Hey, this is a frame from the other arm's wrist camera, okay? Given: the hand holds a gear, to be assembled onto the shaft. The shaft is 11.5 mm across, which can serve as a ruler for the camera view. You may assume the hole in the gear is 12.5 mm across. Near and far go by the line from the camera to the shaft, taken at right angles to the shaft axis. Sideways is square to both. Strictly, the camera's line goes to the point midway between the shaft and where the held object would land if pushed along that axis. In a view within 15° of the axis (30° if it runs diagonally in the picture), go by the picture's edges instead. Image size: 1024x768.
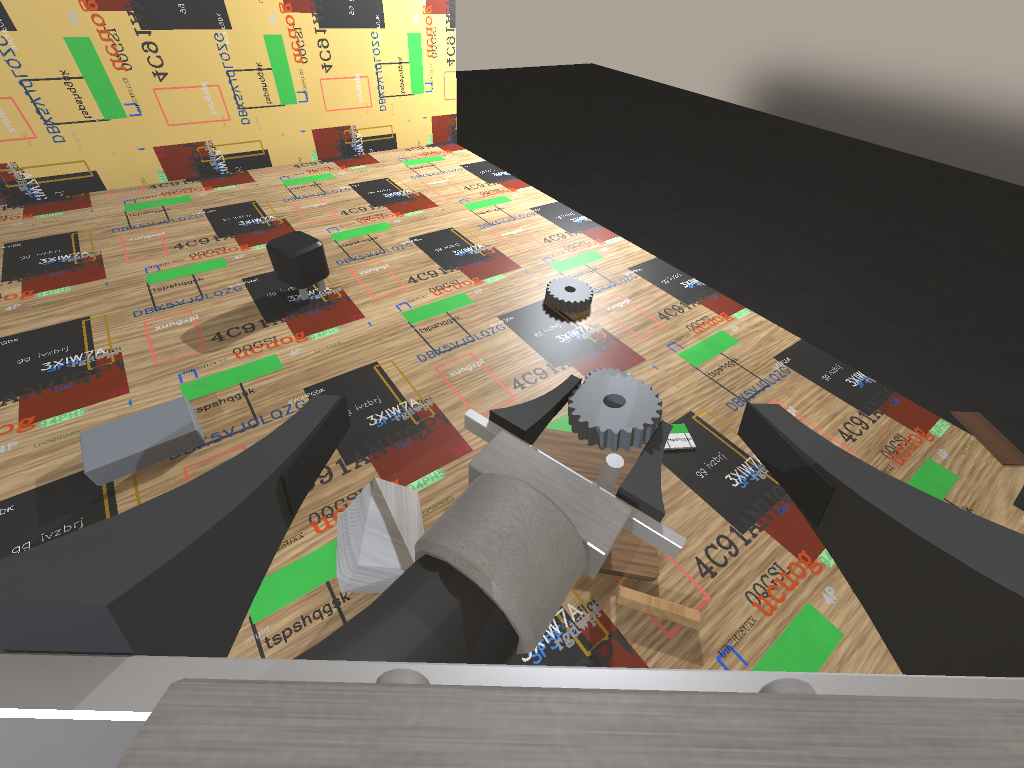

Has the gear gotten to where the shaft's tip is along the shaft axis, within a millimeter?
No
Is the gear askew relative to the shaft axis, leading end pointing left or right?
Right
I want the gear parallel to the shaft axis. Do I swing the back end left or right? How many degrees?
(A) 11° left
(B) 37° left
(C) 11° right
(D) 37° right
C
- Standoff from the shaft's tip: 35.5 mm
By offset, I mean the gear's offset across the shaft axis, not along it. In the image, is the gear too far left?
Yes
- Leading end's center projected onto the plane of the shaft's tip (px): (599, 455)
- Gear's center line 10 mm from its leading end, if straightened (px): (617, 407)
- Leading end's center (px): (613, 419)
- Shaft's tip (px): (615, 460)
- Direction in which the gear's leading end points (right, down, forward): [0.10, 0.78, 0.62]
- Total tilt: 12°
